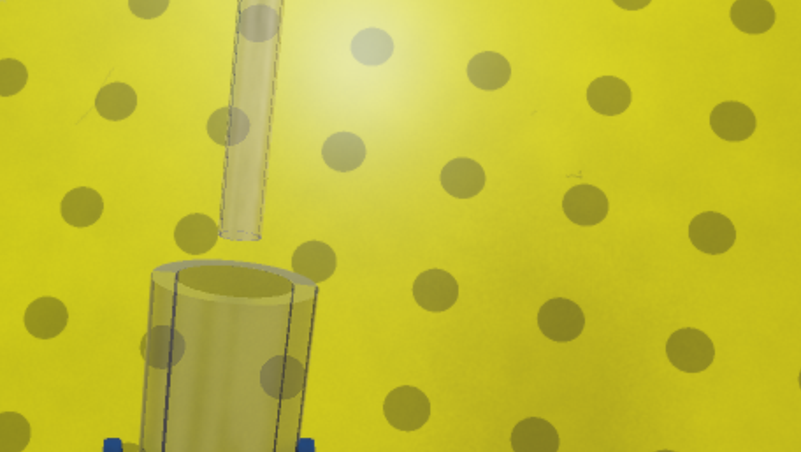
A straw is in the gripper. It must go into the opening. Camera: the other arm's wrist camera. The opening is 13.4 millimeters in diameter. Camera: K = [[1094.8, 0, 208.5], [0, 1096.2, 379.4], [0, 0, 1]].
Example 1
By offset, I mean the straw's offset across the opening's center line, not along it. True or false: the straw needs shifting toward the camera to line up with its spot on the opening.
True
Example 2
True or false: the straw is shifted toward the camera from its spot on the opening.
False
